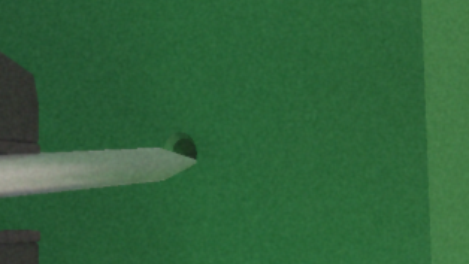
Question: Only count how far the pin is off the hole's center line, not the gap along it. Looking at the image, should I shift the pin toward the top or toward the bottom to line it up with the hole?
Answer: Shift it toward the top of the image.

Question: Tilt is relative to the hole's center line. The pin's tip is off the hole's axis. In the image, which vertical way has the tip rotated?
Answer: Up

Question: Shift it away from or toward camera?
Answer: Away

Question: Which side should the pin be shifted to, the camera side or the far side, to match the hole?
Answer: The far side, 12.9 mm.
